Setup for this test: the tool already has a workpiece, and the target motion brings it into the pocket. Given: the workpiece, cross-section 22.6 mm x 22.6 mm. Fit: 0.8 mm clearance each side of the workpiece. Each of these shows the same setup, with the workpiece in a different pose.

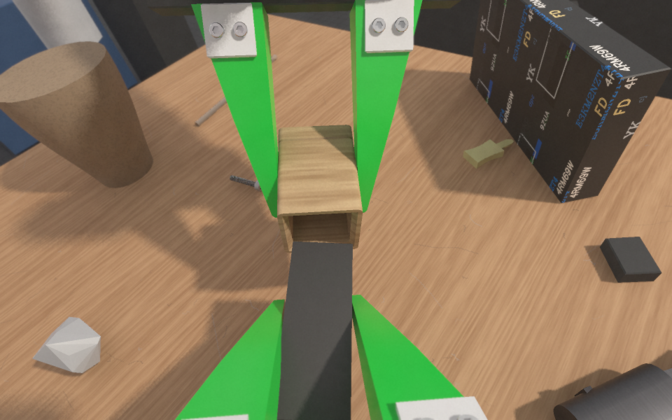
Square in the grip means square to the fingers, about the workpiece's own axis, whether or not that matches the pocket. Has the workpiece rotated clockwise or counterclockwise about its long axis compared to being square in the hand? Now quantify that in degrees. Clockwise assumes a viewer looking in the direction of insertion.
0 deg
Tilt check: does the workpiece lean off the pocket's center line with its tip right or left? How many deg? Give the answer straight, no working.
6 deg right
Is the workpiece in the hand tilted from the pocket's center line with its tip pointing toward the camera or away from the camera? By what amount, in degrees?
3 deg away
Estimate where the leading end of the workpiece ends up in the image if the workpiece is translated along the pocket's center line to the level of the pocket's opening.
(321, 239)
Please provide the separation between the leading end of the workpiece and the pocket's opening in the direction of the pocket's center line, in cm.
0.83

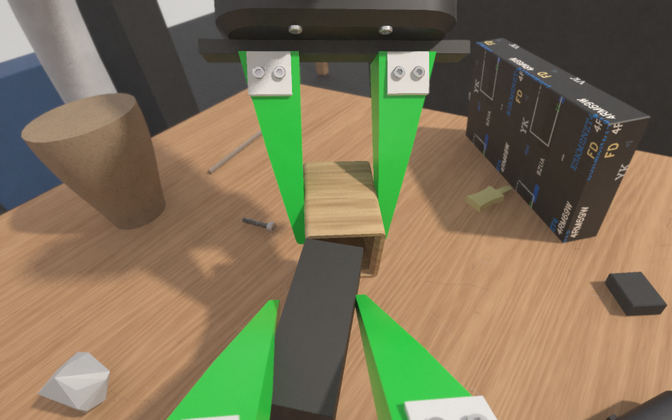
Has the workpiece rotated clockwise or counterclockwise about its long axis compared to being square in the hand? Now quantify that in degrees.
0 deg
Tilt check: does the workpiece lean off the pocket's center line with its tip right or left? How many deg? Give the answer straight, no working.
16 deg right
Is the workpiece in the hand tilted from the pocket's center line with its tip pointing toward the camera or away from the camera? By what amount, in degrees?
1 deg away
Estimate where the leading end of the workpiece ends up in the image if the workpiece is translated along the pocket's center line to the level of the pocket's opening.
(333, 253)
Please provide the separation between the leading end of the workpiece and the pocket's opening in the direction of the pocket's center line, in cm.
0.32

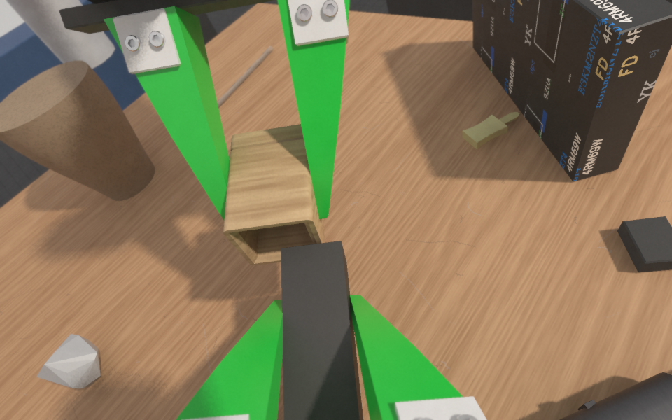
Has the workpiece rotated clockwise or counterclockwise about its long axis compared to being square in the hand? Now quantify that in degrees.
8 deg counterclockwise
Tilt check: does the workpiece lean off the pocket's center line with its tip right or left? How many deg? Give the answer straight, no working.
1 deg left
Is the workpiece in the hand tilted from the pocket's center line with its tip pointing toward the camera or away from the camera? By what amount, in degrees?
3 deg toward
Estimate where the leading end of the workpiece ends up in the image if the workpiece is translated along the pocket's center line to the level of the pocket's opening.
(315, 251)
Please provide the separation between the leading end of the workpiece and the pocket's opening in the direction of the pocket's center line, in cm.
0.17
